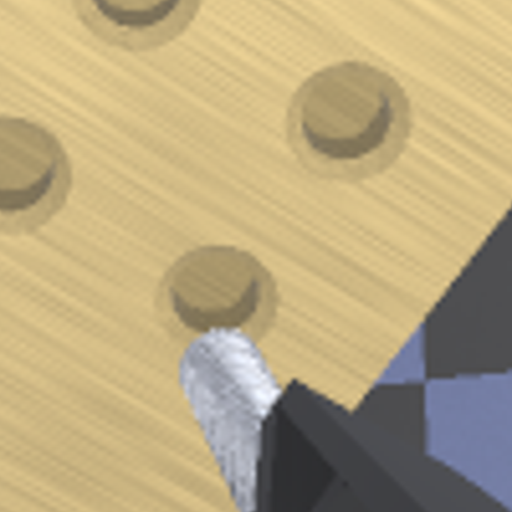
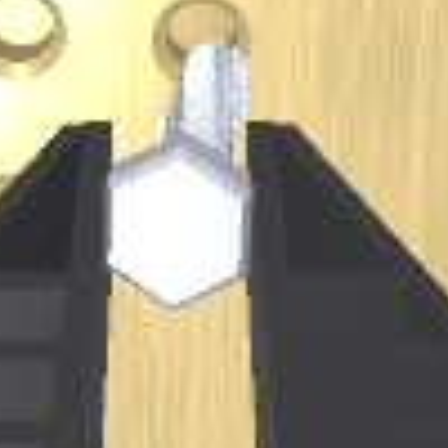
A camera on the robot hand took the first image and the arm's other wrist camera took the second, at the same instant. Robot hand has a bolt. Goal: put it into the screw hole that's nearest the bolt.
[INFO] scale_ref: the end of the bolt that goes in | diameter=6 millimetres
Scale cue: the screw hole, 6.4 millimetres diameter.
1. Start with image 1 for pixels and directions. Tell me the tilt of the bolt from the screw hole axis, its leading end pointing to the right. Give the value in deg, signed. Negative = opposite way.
-9
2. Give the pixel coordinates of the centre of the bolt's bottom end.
[219, 366]
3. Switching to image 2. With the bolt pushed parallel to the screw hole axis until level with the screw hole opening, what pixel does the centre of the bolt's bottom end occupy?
[214, 38]
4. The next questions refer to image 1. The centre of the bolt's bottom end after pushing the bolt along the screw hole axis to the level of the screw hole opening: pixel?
[212, 316]
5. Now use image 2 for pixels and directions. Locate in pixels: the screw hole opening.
[201, 42]
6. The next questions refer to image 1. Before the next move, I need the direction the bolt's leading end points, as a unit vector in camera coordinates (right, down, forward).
[-0.21, -0.33, 0.92]
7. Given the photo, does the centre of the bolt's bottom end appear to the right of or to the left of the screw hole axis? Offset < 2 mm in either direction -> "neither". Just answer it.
neither
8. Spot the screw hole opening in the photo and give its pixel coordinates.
[216, 302]
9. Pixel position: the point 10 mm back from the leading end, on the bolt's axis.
[253, 432]
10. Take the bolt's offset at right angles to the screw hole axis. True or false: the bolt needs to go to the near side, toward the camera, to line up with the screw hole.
True
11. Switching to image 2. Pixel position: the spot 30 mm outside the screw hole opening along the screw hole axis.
[207, 198]
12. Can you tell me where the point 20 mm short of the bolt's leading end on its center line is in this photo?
[196, 151]
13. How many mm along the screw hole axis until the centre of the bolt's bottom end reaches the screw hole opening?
8.2 mm
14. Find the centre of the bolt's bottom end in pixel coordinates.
[216, 74]
